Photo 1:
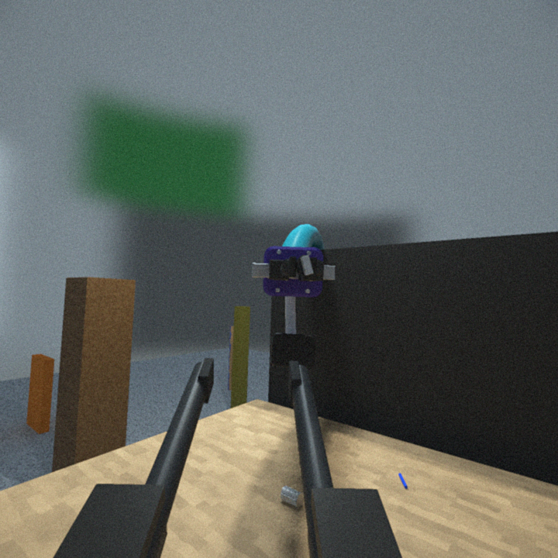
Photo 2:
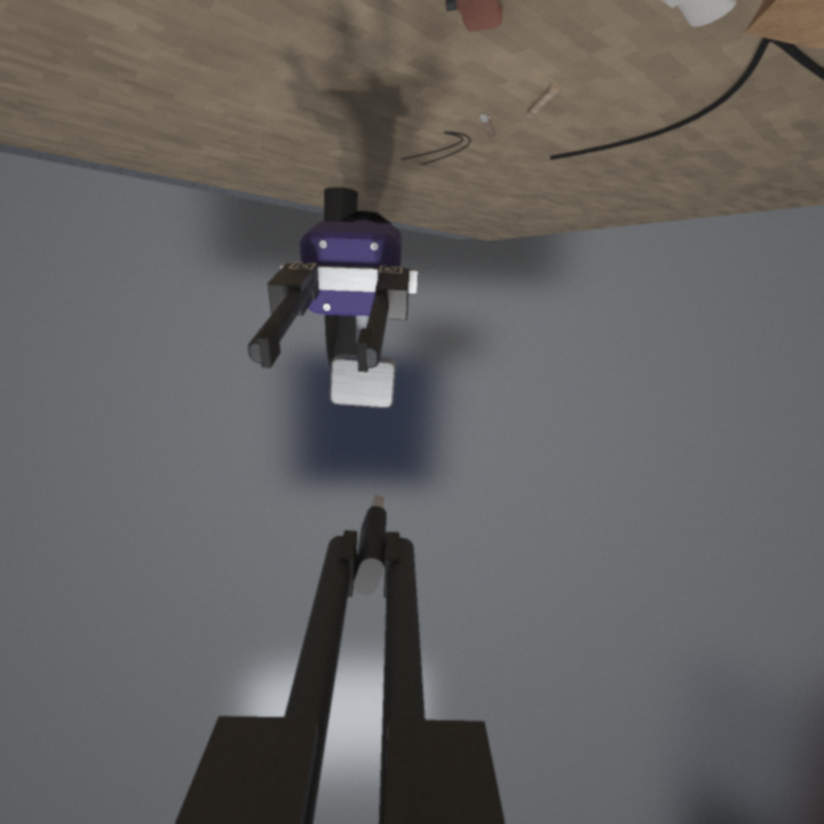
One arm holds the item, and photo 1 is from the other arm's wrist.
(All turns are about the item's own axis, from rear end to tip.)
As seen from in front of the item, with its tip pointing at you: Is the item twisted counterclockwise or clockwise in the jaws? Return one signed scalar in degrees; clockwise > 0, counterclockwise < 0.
-16.4

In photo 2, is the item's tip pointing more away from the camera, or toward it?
away

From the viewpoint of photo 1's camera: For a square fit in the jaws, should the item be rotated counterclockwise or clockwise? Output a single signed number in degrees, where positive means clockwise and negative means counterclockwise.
+16.4
